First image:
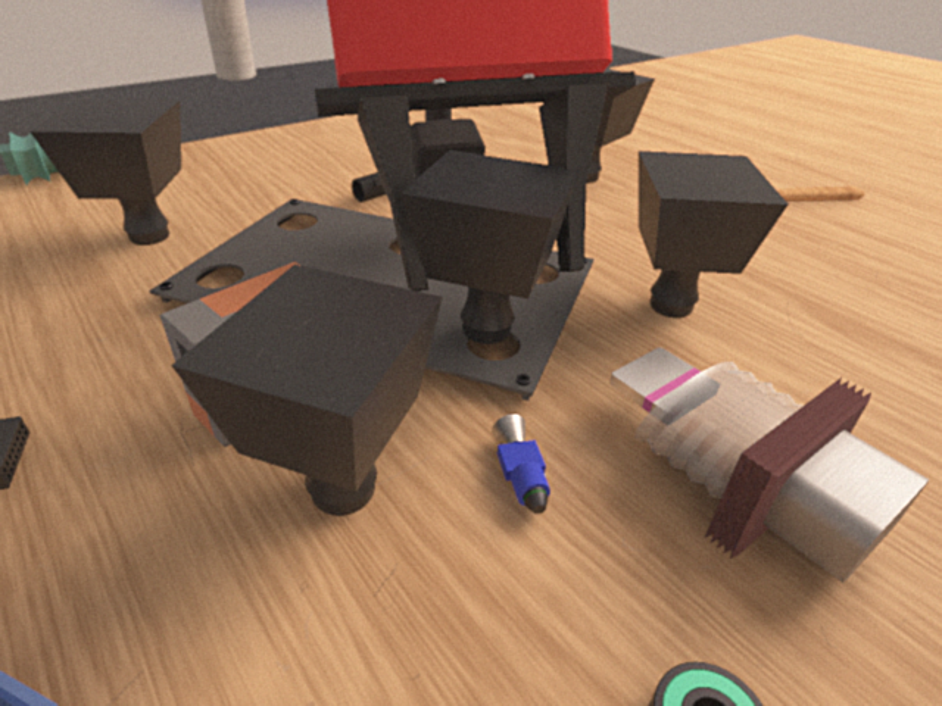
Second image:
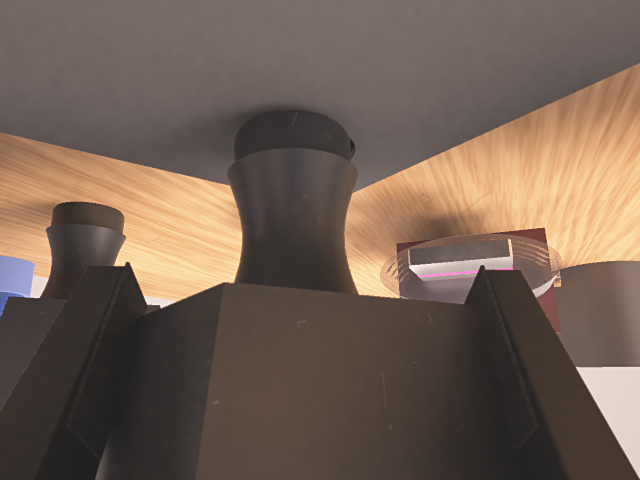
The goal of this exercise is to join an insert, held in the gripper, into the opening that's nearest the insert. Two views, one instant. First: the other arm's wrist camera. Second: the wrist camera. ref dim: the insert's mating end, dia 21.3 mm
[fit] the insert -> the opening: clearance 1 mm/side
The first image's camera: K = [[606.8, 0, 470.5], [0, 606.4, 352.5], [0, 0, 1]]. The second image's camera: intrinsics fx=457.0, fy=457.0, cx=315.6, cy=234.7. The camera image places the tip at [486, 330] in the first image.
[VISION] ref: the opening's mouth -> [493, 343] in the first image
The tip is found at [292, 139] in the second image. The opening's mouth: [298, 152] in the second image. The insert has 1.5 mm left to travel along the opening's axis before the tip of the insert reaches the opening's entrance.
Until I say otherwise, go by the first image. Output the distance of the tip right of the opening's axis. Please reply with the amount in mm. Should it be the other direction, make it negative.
-3.4

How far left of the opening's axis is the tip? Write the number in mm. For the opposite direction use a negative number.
3.4

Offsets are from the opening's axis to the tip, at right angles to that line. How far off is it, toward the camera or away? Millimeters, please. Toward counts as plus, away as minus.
-7.4 mm

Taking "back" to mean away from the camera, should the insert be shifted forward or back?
forward

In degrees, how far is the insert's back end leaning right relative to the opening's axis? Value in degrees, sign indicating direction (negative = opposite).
0.2

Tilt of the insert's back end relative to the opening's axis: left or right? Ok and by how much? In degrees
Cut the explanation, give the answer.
Right, 0.2°
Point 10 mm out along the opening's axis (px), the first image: [494, 324]
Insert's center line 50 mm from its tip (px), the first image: [492, 225]
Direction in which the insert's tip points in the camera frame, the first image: [-0.03, 0.80, 0.60]
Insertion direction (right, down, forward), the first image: [-0.03, 0.79, 0.61]
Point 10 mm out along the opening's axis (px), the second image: [298, 198]
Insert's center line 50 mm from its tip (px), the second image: [295, 429]
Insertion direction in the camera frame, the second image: [-0.01, -0.96, 0.27]
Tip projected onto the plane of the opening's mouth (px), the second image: [292, 132]
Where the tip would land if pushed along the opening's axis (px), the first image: [486, 333]

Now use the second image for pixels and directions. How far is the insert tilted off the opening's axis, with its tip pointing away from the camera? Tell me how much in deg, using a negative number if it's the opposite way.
0.9
